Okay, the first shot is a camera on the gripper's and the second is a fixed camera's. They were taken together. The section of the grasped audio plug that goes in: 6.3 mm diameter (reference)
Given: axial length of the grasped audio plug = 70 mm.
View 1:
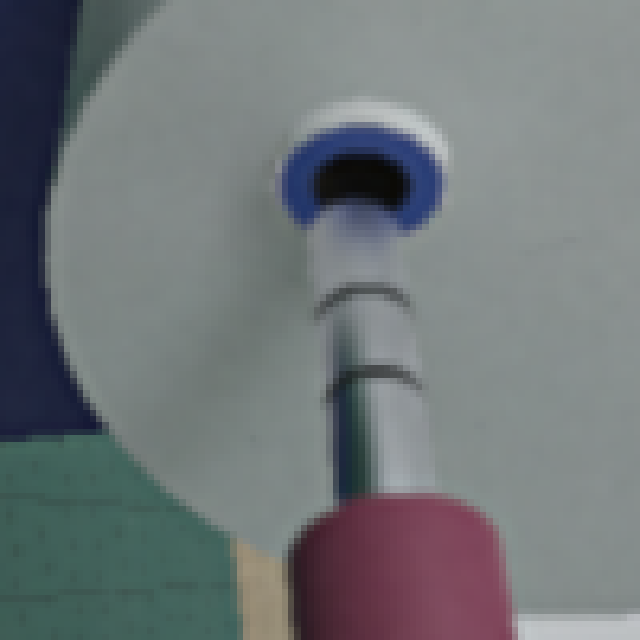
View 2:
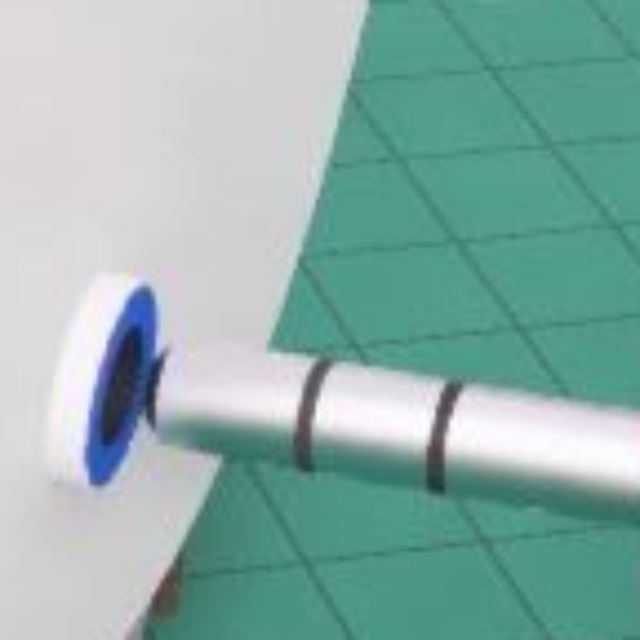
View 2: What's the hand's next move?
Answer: Swing the grasped audio plug's rear end 4° toward the bottom of the picture and 3° away from the viewer, pivoting on its leading end. Move the grasped audio plug 2.5 mm toward the viewer. Then slide it straight in.

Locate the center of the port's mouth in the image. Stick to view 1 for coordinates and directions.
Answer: (361, 186)

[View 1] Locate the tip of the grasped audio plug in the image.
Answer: (352, 226)

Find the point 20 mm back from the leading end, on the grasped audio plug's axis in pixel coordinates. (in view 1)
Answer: (378, 438)

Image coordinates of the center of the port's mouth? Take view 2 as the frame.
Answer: (121, 387)

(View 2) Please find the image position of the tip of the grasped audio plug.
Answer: (158, 389)

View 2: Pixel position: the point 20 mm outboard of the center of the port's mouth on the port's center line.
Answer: (467, 472)

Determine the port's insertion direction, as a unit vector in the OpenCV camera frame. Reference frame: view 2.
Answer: [-0.93, -0.26, 0.25]

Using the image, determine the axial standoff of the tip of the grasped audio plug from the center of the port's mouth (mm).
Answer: 1.5

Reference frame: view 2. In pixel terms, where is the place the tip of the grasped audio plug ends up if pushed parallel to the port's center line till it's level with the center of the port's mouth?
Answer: (133, 383)

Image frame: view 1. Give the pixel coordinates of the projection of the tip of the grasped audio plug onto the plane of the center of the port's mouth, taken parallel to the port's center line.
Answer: (352, 211)

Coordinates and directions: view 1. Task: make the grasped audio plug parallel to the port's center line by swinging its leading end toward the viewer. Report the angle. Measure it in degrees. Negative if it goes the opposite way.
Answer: +1
